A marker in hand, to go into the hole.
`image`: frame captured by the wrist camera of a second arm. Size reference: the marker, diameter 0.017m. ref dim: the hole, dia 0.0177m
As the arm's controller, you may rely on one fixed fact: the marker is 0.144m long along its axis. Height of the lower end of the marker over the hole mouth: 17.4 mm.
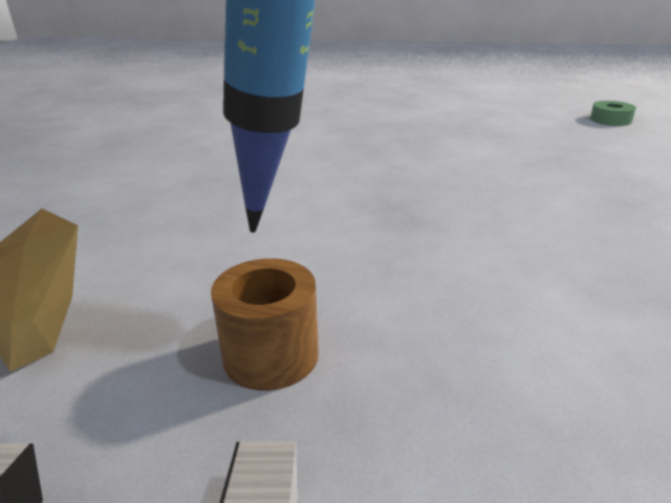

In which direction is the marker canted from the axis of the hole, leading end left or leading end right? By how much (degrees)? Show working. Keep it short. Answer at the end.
Leading end at [252, 230]
50 mm back along its center line: [268, 33]
If it were straight, that would be at [229, 23]
The difference has a component of 36.2 px right
At about 4.91 px/mm, that's 36.2 / 4.91 = 7.4 mm
Its top leans asin(7.4 / 50) = 9° that way, so its leading end points left
Final answer: 9° left

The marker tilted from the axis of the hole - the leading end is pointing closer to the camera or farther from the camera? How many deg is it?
10° farther

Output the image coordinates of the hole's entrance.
[263, 285]

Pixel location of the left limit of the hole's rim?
[231, 289]

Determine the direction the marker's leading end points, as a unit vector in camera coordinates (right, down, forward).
[-0.16, 0.77, 0.62]

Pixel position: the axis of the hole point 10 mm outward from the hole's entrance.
[260, 254]

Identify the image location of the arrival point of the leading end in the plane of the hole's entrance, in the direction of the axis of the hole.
[258, 286]

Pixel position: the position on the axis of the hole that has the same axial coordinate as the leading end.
[257, 230]
